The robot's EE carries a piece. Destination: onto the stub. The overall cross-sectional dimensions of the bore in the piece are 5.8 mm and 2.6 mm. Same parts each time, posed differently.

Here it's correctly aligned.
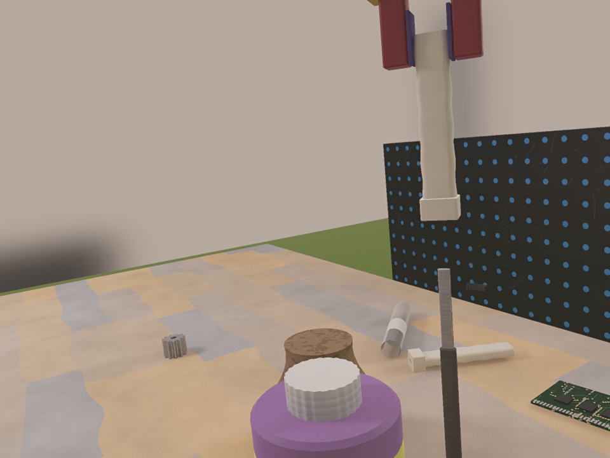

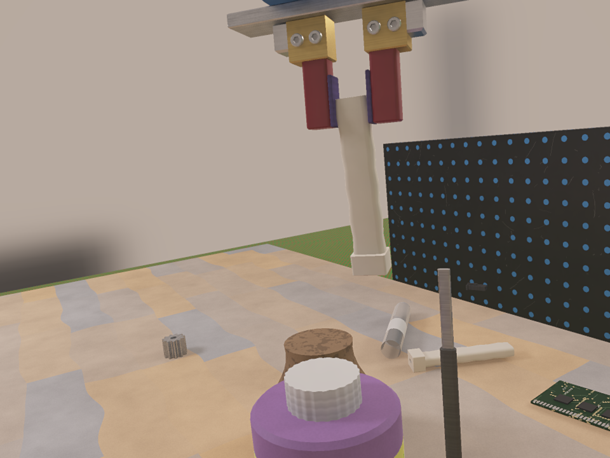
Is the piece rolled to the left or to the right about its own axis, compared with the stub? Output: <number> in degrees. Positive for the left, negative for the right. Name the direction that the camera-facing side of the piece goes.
-2
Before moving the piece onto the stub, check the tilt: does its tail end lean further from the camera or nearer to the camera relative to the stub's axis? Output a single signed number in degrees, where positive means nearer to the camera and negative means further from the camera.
5

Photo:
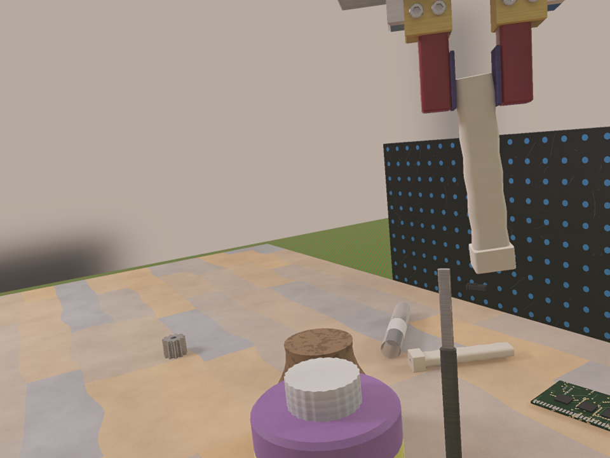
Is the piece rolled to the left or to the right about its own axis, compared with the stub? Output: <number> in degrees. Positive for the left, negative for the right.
-15
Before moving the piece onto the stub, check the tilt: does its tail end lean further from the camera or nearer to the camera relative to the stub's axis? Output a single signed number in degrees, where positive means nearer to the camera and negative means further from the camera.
6
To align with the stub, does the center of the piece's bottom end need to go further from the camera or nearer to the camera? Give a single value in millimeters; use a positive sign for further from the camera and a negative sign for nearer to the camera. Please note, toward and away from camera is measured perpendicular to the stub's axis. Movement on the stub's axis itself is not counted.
8.6

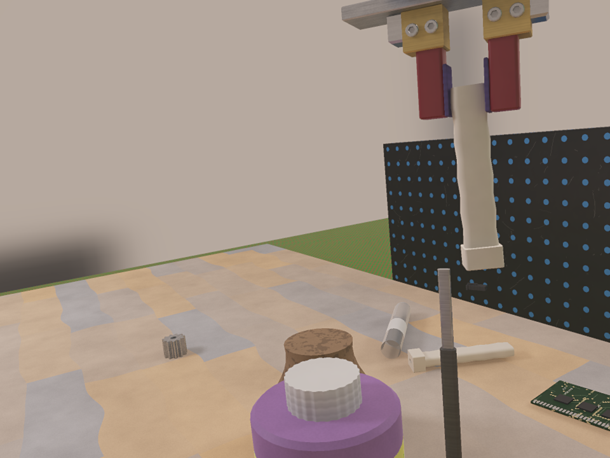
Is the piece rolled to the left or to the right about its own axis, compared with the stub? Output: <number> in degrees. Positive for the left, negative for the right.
-15
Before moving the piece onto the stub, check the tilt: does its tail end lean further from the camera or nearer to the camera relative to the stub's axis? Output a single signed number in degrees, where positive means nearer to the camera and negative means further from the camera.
-1

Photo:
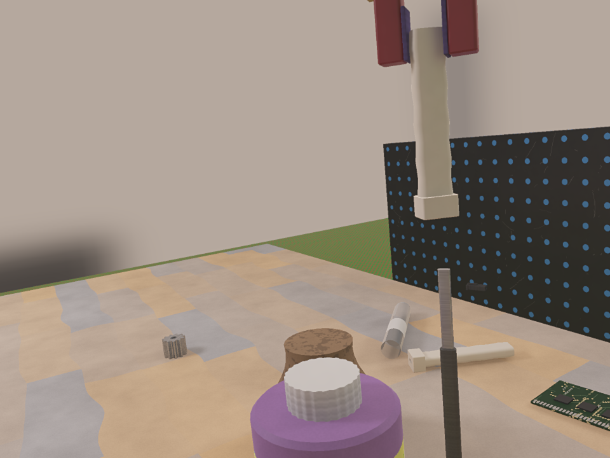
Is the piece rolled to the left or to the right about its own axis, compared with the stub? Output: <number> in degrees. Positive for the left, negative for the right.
-29
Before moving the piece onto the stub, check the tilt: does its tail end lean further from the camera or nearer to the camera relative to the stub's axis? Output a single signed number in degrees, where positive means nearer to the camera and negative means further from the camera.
0
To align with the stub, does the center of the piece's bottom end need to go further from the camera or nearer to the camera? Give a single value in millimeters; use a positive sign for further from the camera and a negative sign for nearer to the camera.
2.7
